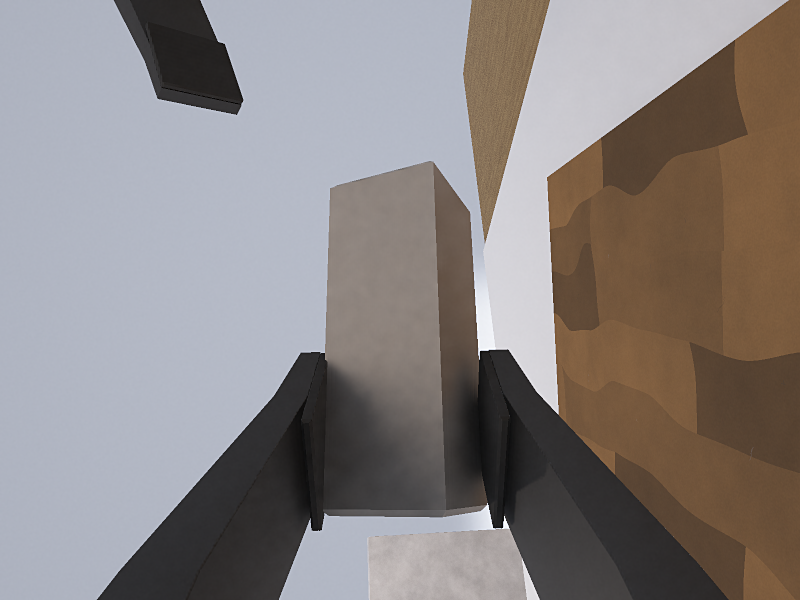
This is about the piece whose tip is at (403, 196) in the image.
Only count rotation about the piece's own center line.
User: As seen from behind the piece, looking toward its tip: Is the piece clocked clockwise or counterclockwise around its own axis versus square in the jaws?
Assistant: Counterclockwise
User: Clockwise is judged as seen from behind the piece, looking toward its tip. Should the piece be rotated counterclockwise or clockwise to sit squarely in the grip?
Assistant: Clockwise
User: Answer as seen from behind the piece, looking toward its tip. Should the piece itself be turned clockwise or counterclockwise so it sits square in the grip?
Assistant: Clockwise
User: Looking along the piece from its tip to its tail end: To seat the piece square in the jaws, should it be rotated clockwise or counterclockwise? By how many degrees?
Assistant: 24.0° counterclockwise
